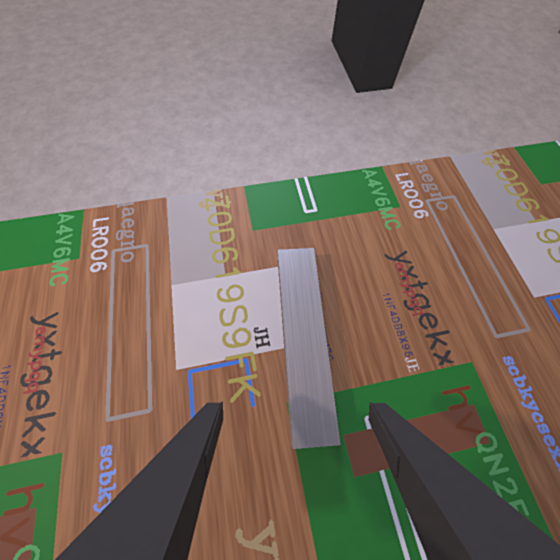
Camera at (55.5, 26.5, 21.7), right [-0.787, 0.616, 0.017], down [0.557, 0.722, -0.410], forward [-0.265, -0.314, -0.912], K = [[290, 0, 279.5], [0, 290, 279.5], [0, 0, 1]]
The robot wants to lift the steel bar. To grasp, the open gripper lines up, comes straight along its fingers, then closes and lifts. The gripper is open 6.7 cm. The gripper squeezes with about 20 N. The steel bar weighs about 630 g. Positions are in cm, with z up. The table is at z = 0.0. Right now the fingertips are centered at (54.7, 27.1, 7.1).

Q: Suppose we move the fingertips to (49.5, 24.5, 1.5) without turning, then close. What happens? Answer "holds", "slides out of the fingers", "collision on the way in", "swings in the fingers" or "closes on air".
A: holds

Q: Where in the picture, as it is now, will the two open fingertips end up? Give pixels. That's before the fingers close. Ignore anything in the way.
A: (276, 328) and (371, 329)

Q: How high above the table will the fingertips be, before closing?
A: 1.5 cm

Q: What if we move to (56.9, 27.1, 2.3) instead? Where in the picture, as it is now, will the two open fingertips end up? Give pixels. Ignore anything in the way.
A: (204, 435) and (318, 436)

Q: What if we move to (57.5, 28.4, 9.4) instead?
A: (163, 497) and (357, 497)
